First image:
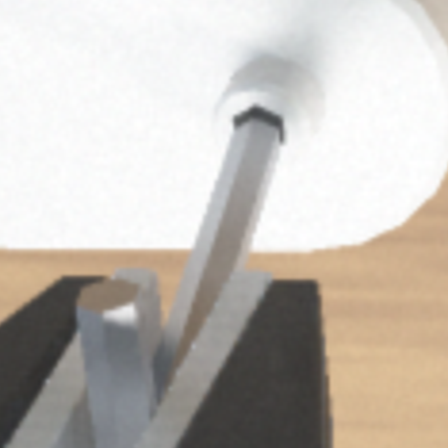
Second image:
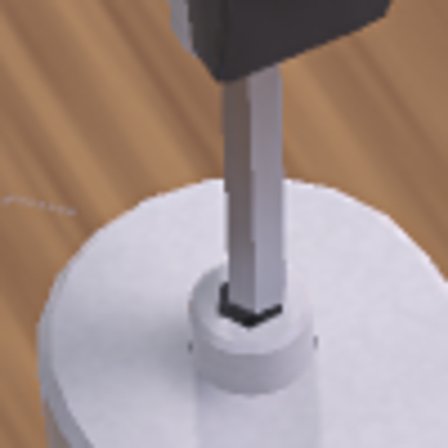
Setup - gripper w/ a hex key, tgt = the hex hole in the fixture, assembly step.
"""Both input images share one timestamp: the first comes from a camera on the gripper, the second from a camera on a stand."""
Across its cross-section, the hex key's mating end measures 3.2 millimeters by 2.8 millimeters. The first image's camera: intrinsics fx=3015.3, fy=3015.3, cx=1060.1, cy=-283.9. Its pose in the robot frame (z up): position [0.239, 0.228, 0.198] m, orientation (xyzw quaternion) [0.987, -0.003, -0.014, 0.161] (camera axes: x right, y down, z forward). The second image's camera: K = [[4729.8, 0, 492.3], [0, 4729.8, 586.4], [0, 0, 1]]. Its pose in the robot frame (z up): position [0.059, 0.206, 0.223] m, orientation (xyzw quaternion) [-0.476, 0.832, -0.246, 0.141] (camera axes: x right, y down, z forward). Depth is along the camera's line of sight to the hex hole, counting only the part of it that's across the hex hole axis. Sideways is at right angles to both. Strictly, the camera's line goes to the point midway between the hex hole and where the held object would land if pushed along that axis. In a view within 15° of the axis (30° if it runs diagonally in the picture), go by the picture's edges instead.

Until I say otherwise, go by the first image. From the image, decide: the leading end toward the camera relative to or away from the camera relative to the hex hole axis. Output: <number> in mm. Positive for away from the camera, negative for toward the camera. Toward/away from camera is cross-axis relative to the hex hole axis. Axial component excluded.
0.4

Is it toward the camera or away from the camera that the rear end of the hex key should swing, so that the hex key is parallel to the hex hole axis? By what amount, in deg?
1° toward

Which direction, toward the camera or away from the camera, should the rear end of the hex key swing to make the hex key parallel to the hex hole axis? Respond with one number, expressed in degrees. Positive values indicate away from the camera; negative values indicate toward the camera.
-1

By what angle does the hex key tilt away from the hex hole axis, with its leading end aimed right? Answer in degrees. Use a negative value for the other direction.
-7

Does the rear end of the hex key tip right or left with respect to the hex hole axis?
Right

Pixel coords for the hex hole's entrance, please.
(258, 130)

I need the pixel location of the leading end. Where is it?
(257, 139)

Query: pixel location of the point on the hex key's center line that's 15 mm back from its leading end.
(212, 277)

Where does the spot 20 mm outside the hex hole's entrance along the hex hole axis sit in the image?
(156, 295)

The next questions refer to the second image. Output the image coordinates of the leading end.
(257, 292)

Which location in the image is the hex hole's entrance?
(250, 299)

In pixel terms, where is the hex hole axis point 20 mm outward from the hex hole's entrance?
(231, 42)

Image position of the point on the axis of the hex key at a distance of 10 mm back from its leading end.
(253, 148)

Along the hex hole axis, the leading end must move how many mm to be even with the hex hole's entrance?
0.3 mm

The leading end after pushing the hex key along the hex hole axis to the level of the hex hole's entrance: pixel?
(258, 296)

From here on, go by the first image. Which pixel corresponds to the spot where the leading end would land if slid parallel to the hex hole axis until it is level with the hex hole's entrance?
(259, 137)

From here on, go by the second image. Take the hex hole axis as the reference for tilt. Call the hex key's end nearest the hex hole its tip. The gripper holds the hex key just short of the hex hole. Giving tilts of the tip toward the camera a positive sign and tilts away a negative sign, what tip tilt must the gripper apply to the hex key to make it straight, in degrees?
-7°
